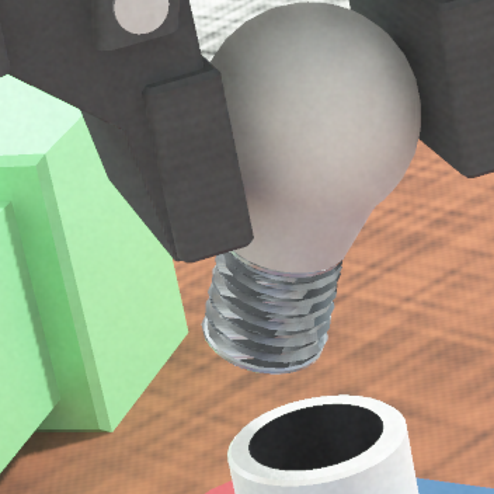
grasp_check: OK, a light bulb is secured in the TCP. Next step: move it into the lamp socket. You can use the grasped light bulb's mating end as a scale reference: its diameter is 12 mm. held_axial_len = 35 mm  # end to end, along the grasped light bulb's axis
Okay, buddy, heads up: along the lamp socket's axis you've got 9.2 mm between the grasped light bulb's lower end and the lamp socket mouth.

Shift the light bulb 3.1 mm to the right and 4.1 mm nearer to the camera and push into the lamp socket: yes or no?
No. Swing the light bulb's top 19° to the left and 13° further from the camera, pivoting on its lower end. Then make that move, and slide it straight in.
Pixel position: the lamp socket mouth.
[315, 436]
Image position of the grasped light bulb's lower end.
[262, 339]
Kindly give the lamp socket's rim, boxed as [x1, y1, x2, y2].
[248, 403, 383, 470]
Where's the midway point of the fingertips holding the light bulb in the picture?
[313, 166]
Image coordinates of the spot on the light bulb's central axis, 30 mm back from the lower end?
[319, 65]
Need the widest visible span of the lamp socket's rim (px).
137 px
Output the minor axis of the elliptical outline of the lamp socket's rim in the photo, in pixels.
63 px
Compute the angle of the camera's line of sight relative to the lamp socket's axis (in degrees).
63°
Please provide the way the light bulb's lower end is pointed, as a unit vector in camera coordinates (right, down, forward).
[-0.16, 0.77, 0.62]
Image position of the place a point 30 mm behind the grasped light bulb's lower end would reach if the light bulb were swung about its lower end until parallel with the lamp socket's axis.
[201, 40]
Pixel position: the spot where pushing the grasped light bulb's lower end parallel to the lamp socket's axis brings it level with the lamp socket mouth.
[280, 424]
